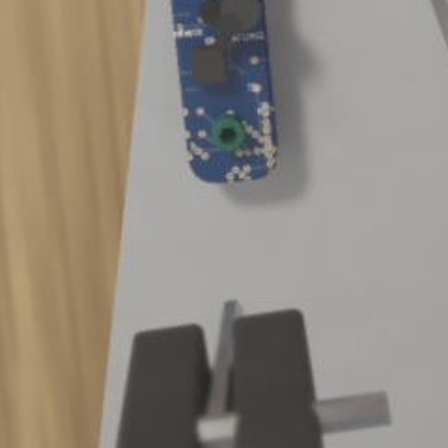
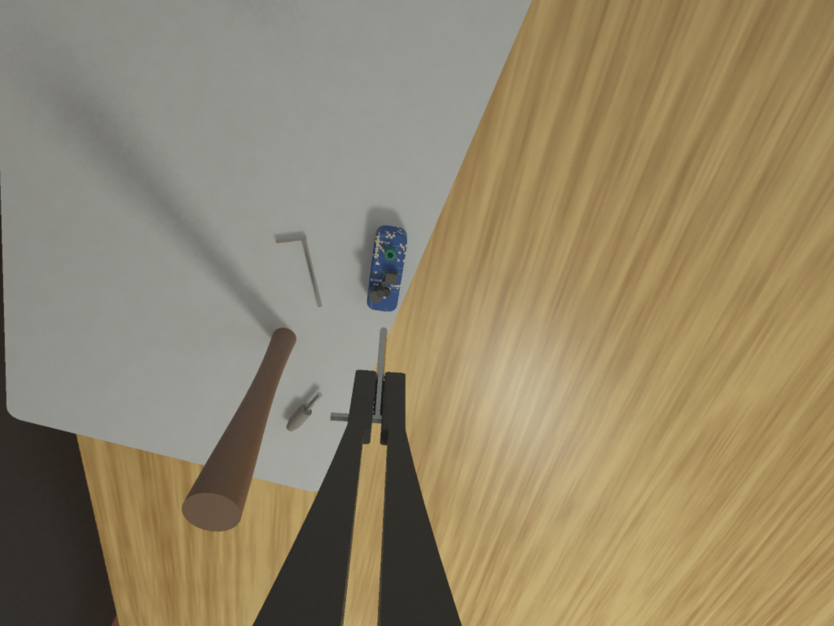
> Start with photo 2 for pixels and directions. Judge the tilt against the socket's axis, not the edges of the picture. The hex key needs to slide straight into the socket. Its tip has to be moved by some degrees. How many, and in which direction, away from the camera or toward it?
12 degrees, away from the camera.
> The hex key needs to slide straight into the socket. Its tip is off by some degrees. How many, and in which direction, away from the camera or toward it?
12 degrees, toward the camera.
